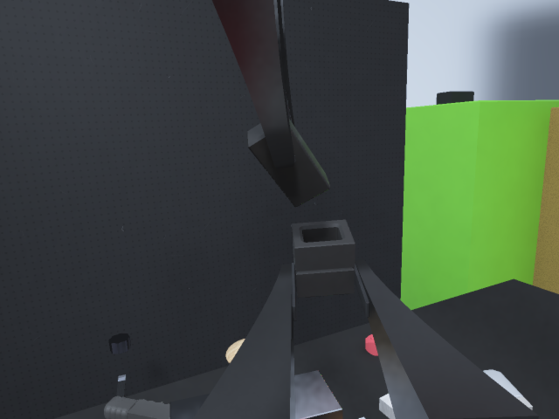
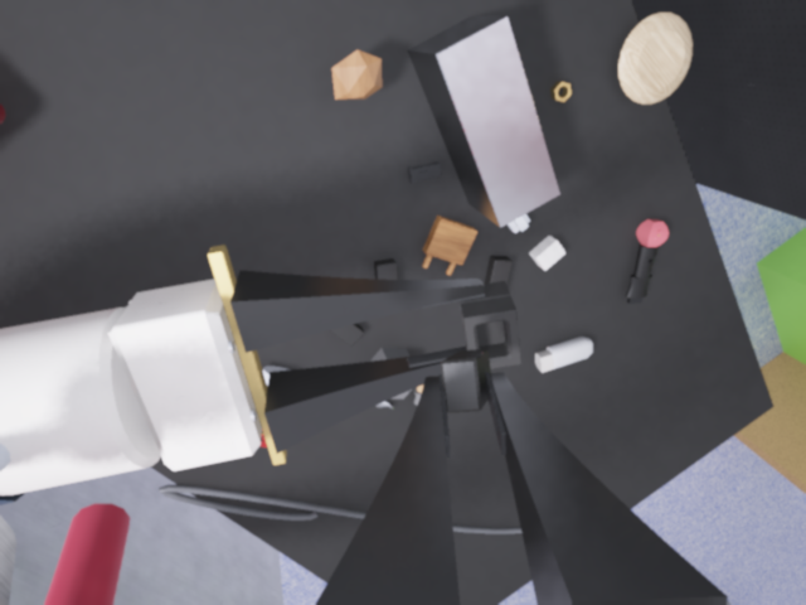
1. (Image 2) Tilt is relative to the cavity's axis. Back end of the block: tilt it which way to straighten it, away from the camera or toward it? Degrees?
Away from the camera, 30°
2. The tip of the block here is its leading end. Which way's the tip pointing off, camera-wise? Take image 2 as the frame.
Away from the camera.
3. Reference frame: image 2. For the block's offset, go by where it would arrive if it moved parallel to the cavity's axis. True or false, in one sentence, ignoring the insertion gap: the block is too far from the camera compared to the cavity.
False, it is not too far from the camera.
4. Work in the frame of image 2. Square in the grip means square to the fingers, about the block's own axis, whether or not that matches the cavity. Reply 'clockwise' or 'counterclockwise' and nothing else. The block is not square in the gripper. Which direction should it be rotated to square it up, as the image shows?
clockwise
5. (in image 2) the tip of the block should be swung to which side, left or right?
left
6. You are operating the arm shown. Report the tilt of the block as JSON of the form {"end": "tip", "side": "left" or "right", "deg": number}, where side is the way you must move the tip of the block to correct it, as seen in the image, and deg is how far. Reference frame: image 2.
{"end": "tip", "side": "left", "deg": 8}
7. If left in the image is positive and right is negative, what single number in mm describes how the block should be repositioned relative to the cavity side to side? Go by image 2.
-9.3 mm
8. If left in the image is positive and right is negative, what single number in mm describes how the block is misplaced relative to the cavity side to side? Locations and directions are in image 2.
+9.3 mm
